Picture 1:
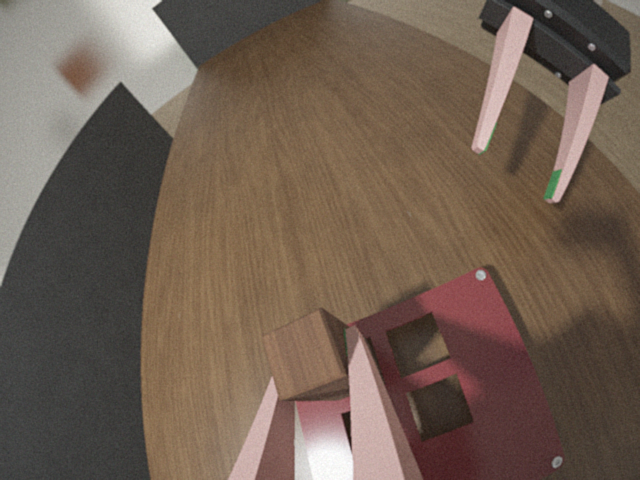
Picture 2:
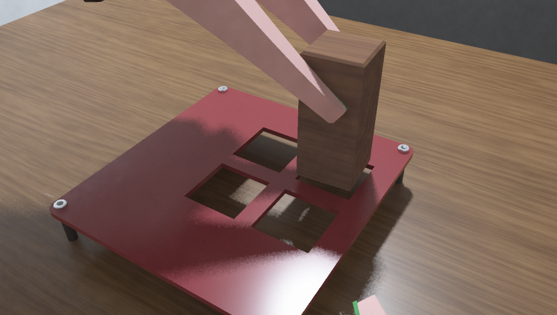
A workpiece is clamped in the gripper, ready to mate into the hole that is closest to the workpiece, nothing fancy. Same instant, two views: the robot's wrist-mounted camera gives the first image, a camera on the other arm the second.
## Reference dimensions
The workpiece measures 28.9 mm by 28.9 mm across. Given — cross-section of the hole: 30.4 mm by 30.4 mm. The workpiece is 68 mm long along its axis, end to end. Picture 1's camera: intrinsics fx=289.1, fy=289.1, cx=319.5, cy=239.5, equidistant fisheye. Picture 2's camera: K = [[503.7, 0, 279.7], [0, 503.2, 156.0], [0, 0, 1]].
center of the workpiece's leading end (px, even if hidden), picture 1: [353, 369]
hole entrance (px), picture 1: [353, 368]
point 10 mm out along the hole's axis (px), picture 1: [349, 366]
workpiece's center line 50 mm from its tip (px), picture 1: [318, 359]
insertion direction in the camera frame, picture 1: [0.38, 0.49, 0.79]
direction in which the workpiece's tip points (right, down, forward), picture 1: [0.41, 0.48, 0.78]
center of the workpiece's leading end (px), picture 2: [333, 168]
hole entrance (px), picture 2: [335, 172]
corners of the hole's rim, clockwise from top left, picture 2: [323, 148], [374, 166], [348, 200], [294, 178]
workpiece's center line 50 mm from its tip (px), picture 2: [341, 82]
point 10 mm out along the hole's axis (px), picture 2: [336, 157]
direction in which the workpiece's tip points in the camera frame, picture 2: [-0.01, 0.81, 0.59]
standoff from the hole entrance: 1.9 mm
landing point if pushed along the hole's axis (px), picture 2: [333, 171]
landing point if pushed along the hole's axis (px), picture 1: [354, 369]

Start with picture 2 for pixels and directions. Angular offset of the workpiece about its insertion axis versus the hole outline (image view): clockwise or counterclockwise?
counterclockwise

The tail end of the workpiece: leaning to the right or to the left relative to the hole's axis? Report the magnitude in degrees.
right, 0.8°

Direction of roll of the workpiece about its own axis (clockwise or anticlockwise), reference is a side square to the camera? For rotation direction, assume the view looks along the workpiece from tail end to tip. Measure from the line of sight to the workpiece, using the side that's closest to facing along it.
clockwise

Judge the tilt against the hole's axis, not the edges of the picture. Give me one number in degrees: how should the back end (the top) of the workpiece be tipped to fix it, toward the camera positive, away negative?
+1.6°
